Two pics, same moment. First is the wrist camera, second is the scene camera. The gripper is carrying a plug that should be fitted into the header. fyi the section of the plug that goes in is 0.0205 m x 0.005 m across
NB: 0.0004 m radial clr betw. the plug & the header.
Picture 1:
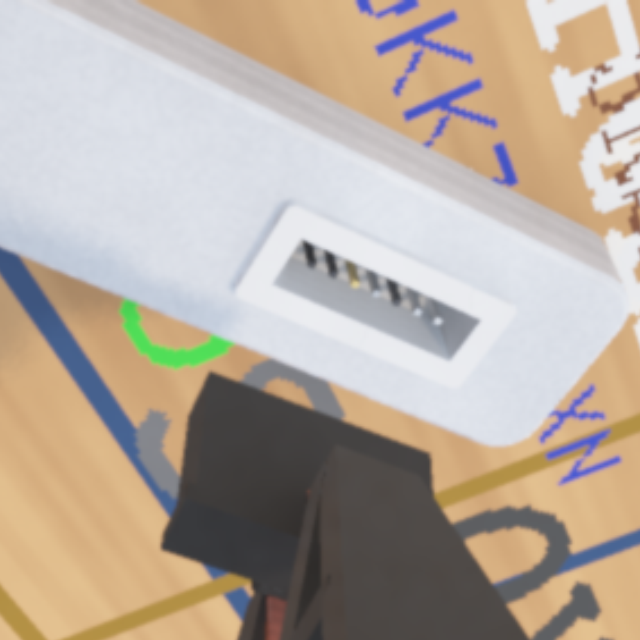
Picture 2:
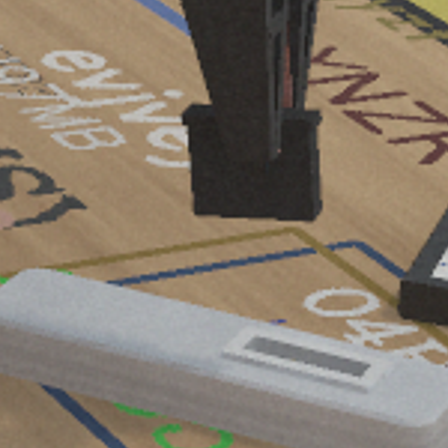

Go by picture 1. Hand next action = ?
Tilt the plug's back end 7° right and 5° away from the camera, pivoting on its leading end. Turn it 6° clockwise, as seen from its back end. Shift the plug 8.6 mm right and 5.7 mm away from the camera. Then push it straight in.
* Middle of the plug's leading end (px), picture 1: (310, 432)
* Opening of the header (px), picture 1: (378, 302)
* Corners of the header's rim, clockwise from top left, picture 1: (301, 238), (481, 320), (450, 362), (271, 284)
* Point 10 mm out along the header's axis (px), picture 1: (393, 363)
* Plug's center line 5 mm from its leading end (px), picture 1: (309, 468)
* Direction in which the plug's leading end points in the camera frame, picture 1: [0.02, -0.66, 0.75]
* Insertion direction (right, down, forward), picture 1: [-0.11, -0.70, 0.71]
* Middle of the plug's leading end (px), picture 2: (258, 214)
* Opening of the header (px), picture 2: (307, 356)
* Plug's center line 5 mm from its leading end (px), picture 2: (256, 185)
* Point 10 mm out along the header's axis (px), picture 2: (312, 302)
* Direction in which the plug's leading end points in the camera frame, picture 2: [0.01, 0.92, 0.39]
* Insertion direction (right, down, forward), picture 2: [-0.13, 0.90, 0.41]
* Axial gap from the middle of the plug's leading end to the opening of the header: 24.1 mm
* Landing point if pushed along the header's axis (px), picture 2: (247, 345)
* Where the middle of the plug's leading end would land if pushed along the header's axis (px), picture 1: (282, 274)
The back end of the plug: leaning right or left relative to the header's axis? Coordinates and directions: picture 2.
Left
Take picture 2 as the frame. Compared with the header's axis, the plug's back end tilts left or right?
Left
